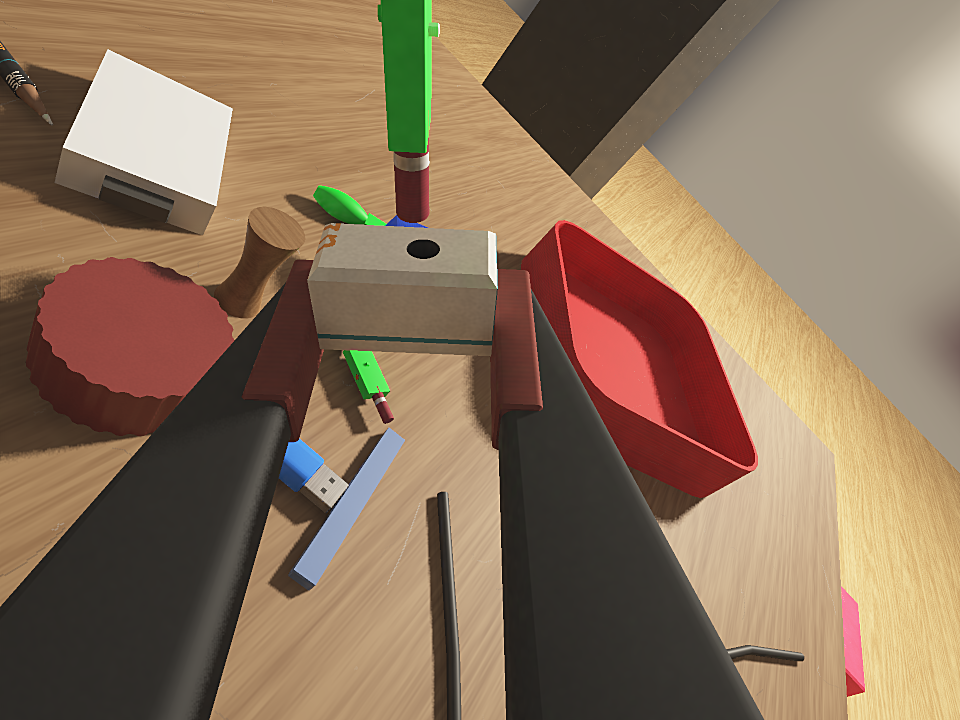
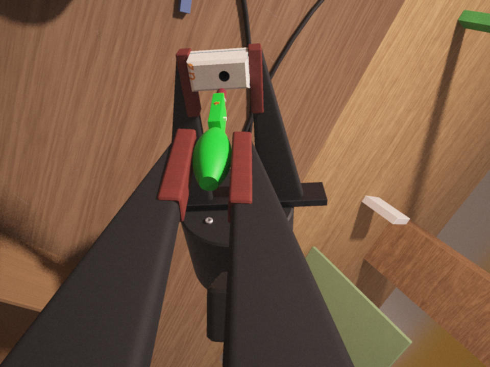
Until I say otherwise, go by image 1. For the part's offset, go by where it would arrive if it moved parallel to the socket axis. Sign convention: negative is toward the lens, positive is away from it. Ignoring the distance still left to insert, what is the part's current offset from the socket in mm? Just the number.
-4.0
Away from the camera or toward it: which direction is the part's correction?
Away from the camera.
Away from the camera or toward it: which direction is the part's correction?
Away from the camera.
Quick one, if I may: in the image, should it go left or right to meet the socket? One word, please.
right
